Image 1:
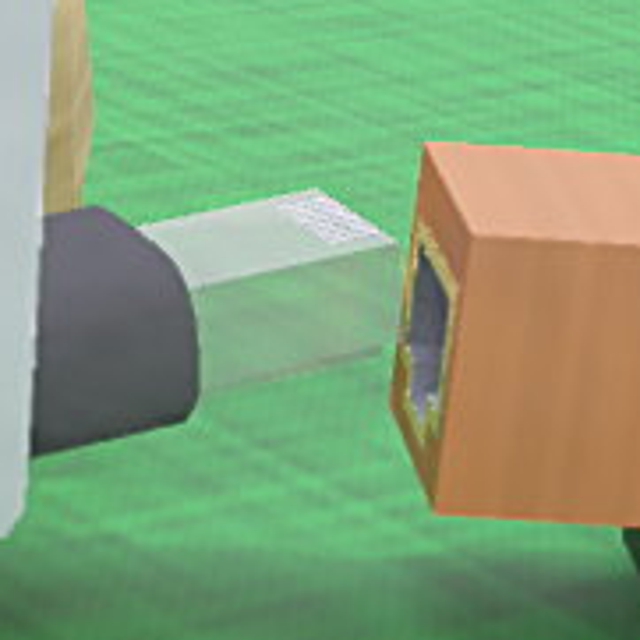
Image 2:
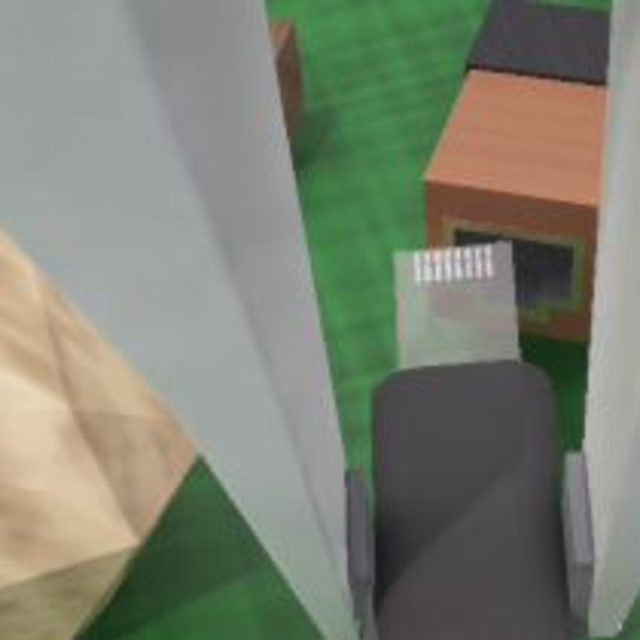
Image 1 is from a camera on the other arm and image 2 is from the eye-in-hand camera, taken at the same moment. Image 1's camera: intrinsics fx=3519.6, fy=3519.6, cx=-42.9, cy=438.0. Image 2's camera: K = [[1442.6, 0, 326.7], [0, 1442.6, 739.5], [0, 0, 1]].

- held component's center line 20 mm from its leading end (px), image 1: [71, 327]
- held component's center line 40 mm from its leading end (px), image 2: [473, 629]
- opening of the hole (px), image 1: [428, 323]

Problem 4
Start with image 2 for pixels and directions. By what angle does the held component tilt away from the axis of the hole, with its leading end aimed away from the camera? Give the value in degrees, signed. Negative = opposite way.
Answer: -4

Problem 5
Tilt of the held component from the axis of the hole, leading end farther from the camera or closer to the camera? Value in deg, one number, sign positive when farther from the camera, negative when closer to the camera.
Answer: -4
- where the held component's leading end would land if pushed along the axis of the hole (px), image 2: [463, 242]
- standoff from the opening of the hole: 4 mm

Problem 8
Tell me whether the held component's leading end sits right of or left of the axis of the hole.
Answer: left

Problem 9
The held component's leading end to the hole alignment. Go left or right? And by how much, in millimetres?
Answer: right, 6 mm

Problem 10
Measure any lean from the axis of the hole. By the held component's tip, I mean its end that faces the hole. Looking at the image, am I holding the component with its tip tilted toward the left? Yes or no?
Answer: Yes

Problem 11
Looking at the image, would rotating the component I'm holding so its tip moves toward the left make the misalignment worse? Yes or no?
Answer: Yes
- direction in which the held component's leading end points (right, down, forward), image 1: [0.93, -0.22, 0.29]
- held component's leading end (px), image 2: [453, 266]
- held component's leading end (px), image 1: [362, 262]
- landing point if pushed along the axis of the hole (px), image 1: [419, 266]
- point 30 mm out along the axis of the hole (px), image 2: [428, 489]
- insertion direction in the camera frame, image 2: [0.32, -0.84, 0.44]
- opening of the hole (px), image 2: [512, 265]

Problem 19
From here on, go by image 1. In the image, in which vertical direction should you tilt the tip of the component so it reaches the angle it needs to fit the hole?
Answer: Down
